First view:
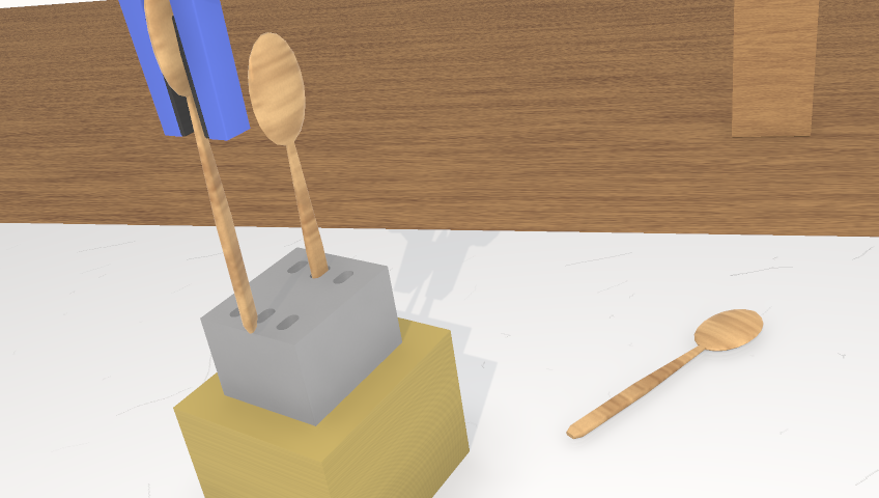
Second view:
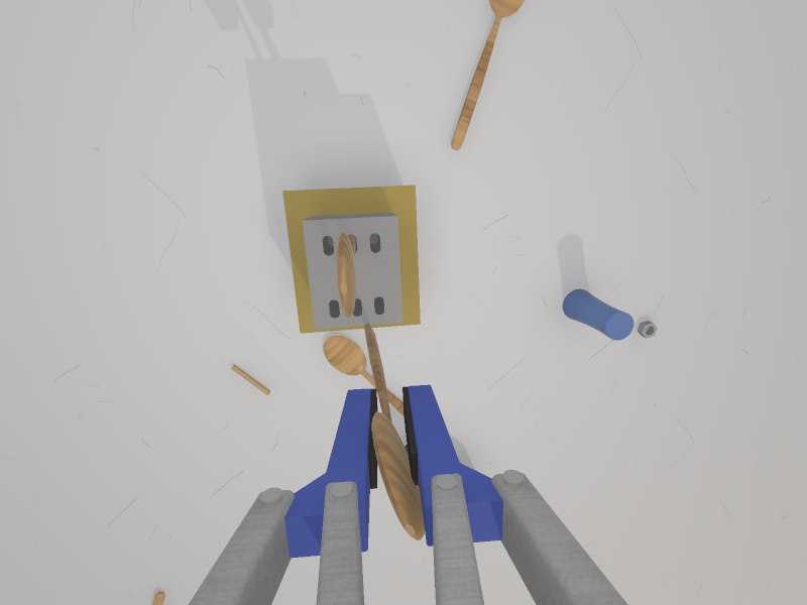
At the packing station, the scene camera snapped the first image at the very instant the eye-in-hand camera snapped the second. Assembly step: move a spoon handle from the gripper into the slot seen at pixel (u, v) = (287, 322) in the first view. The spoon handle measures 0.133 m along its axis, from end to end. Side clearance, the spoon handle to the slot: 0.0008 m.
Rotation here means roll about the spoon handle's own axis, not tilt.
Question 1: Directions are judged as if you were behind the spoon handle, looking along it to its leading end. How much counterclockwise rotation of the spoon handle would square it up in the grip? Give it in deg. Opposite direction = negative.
-24
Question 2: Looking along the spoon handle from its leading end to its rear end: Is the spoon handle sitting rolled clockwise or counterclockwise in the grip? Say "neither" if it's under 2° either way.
clockwise
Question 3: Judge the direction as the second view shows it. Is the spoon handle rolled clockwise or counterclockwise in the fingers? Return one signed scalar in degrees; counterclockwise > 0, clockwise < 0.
24
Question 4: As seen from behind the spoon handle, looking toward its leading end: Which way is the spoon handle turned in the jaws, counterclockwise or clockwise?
counterclockwise
